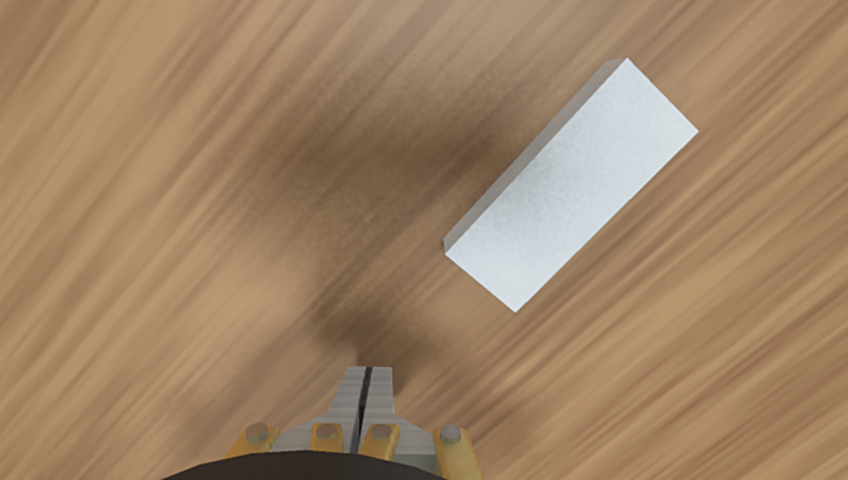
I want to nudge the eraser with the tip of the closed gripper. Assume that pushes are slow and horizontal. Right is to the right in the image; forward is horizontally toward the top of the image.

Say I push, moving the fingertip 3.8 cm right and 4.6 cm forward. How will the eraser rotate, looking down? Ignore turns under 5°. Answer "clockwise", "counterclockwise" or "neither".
neither
